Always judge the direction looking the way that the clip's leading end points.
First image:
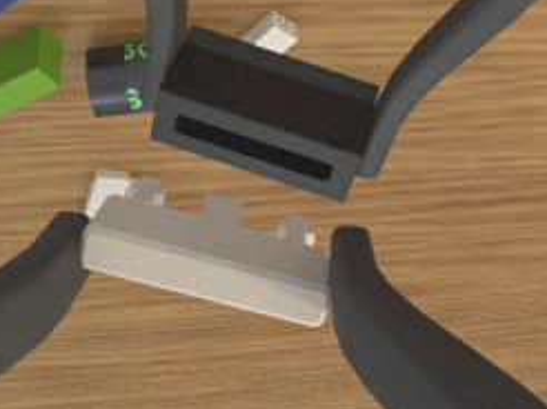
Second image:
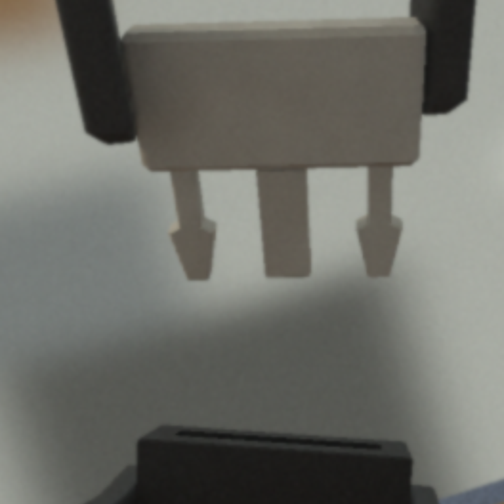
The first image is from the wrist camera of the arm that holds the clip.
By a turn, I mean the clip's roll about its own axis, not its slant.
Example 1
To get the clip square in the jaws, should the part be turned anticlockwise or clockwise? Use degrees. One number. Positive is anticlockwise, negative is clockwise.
+12

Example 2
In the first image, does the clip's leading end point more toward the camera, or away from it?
away
